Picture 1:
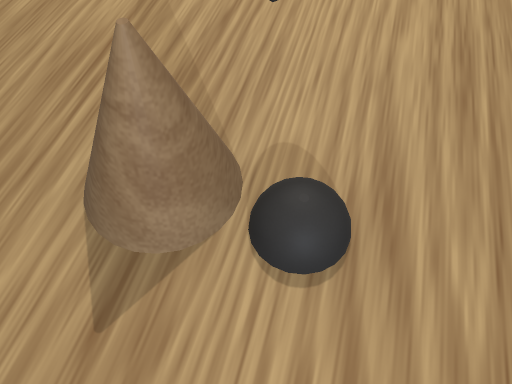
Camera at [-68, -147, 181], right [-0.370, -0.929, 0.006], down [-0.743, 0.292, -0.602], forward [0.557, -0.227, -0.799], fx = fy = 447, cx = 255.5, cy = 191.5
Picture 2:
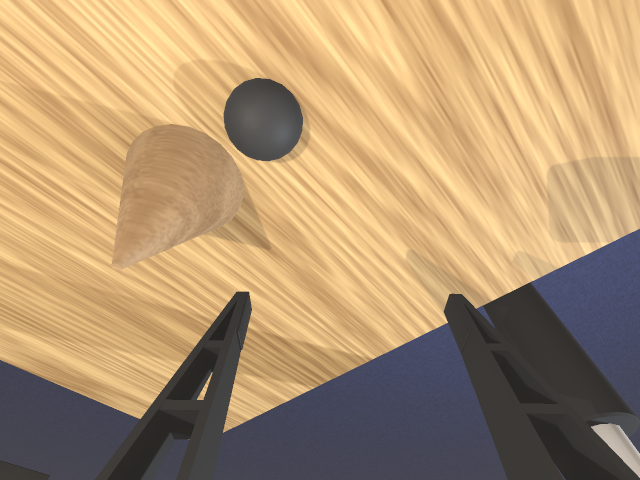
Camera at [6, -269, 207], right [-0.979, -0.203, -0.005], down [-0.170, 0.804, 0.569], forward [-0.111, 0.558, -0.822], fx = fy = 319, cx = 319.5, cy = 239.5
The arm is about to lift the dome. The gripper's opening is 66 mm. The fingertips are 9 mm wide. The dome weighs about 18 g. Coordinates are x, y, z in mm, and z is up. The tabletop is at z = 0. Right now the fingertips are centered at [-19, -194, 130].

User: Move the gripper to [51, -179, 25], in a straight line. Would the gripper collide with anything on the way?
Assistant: Yes.

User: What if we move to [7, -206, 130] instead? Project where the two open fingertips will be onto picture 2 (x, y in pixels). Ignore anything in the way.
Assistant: [169, 260] and [384, 263]

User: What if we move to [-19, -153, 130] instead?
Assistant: [242, 370] and [403, 372]

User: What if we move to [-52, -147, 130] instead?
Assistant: [318, 387] and [471, 389]

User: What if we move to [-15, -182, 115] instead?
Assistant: [247, 291] and [414, 293]
